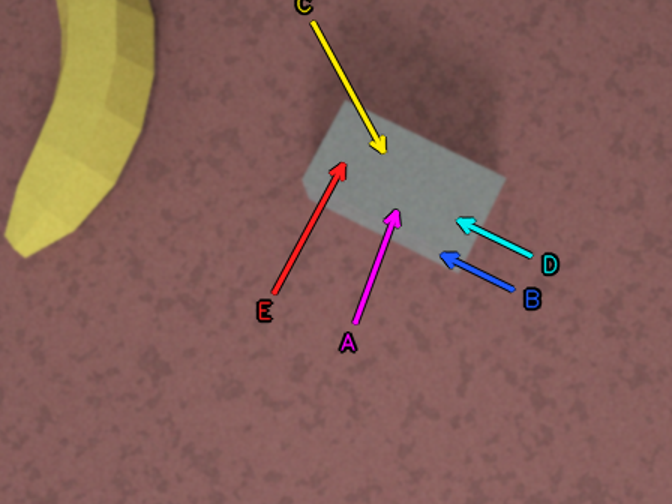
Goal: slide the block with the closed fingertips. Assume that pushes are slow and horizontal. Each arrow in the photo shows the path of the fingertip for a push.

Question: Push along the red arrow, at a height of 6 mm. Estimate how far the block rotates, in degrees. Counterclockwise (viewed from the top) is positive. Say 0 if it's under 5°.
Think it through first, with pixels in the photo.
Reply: The push goes from (274, 292) to (342, 165).
In the photo, it goes mostly up.
The center of mass is at (403, 189).
The push's line passes left of the center of mass.
Pushing up, left of the center of mass, turns it clockwise.
Answer: -31
